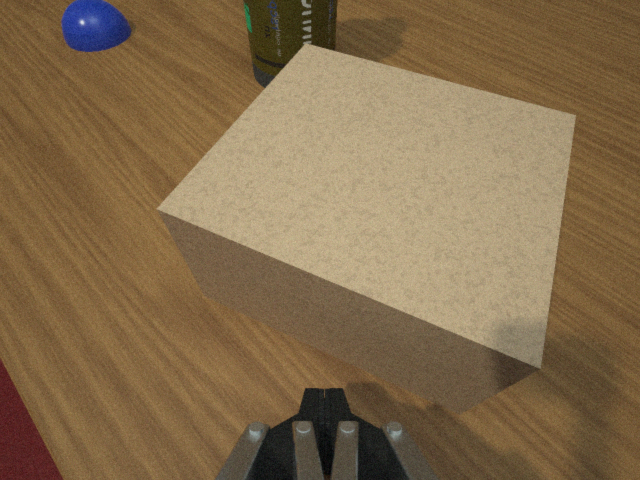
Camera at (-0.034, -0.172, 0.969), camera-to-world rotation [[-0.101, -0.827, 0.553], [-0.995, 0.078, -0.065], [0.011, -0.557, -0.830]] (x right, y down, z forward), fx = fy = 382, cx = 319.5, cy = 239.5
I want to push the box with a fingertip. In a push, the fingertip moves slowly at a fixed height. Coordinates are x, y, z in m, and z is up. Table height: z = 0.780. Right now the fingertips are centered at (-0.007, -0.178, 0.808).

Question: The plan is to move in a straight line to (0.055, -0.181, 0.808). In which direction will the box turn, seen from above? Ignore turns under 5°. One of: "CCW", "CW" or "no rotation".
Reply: CW

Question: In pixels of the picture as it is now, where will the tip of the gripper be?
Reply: (314, 272)

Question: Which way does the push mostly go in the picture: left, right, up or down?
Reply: up

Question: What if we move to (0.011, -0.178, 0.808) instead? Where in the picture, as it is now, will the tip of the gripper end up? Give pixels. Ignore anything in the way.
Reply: (319, 364)
